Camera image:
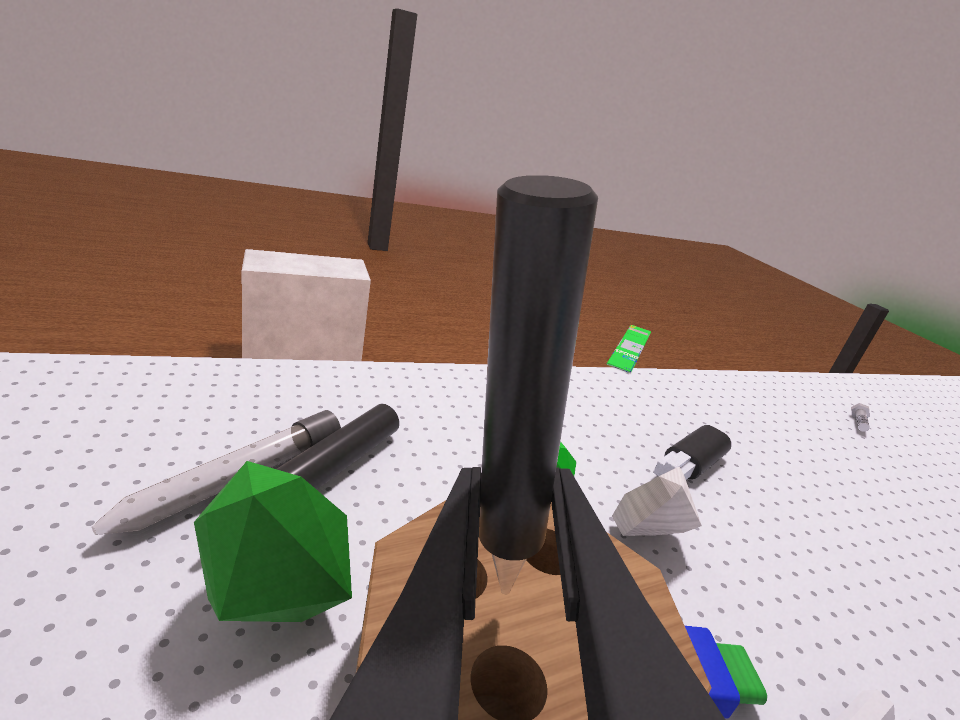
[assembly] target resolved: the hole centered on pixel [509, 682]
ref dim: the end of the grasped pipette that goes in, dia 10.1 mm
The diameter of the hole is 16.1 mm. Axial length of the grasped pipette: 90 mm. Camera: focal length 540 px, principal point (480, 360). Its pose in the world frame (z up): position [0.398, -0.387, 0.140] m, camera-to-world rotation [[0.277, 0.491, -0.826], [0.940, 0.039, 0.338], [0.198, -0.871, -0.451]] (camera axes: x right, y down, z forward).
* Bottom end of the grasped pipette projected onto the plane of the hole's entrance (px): (499, 610)
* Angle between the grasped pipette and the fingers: 83.8 deg
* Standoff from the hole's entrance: 7 mm
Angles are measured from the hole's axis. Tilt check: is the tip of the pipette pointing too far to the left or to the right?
right
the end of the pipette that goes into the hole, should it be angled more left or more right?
left
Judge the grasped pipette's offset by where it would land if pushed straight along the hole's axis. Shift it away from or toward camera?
Toward
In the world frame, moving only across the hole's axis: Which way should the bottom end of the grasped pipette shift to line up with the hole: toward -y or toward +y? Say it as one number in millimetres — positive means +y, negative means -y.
-3
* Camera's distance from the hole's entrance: 12.8 cm
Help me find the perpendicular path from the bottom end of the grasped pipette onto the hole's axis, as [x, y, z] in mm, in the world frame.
[16.4, -3.2, 0.0]
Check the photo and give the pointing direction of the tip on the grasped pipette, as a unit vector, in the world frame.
[-0.03, 0.17, -0.98]
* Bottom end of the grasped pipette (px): (505, 590)
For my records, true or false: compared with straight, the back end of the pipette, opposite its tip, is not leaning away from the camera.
True
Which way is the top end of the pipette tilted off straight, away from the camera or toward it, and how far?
Toward the camera, 7.4 degrees
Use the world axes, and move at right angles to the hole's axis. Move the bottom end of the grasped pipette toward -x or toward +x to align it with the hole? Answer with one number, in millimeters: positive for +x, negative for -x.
+16
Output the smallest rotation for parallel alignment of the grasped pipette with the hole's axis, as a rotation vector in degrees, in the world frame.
[-10, -2, 0]
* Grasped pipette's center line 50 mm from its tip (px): (524, 414)
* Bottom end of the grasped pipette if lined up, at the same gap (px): (516, 662)
